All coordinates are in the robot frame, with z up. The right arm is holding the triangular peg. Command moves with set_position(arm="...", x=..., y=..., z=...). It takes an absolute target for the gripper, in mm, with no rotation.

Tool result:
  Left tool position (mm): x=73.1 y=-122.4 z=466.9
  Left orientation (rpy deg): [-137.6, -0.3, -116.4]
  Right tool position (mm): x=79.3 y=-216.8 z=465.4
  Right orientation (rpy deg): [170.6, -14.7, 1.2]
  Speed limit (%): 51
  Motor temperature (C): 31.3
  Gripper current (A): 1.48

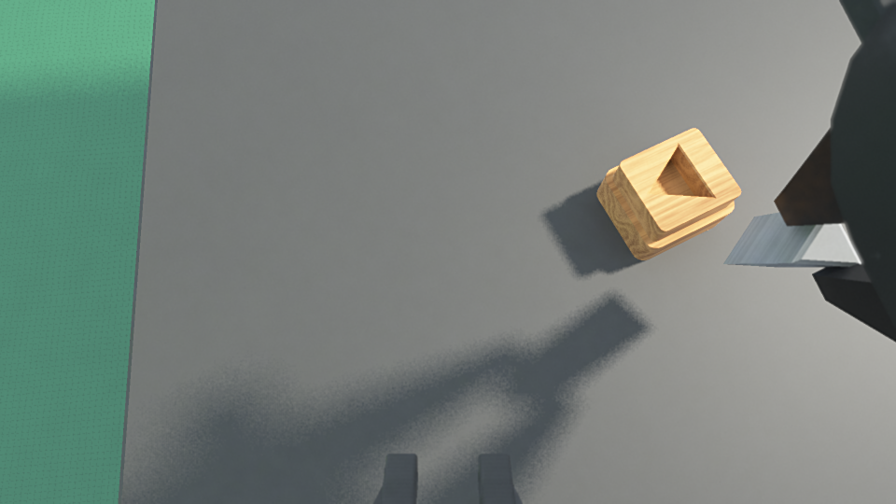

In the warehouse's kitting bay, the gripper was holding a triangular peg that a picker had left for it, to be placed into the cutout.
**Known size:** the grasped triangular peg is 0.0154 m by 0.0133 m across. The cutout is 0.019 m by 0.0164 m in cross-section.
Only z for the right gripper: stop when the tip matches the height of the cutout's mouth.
set_position(arm="right", x=79.3, y=-216.8, z=457.6)

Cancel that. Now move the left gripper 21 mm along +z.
set_position(arm="left", x=73.1, y=-122.4, z=487.9)
